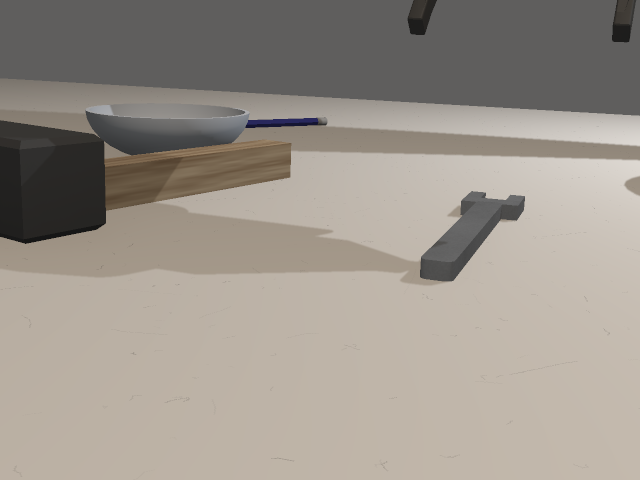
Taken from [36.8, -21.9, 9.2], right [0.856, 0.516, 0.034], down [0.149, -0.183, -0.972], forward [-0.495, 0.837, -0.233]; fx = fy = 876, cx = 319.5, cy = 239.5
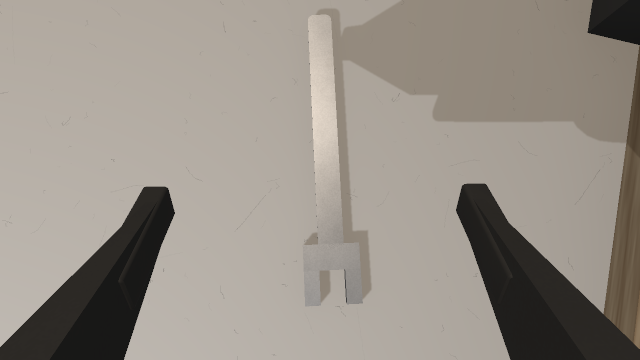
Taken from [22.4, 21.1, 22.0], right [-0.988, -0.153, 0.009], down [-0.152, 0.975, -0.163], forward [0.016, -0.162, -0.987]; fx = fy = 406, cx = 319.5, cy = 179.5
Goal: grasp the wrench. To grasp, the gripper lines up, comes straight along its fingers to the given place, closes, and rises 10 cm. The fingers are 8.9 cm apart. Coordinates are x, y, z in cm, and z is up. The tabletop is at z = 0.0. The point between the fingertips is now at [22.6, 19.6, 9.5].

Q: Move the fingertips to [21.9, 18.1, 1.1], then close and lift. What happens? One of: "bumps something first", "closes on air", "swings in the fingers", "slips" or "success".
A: slips

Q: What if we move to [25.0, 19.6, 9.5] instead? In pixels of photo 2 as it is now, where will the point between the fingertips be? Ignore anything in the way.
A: [239, 187]

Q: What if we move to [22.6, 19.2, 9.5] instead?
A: [317, 186]
